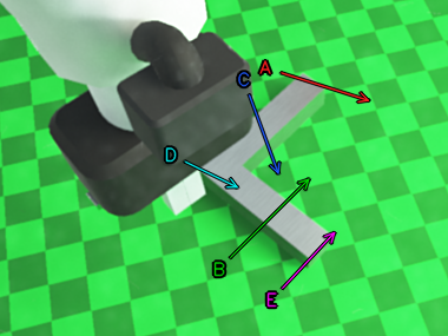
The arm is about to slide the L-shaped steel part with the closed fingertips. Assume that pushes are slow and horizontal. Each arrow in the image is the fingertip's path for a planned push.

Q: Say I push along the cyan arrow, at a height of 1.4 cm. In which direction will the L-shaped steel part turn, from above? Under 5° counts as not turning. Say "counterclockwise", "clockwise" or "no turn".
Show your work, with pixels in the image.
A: The push goes from [185, 161] to [237, 187].
In the image, it goes mostly right.
The center of mass is at [268, 167].
The push's line passes below the center of mass.
Pushing right, below the center of mass, turns it counterclockwise.
Answer: counterclockwise
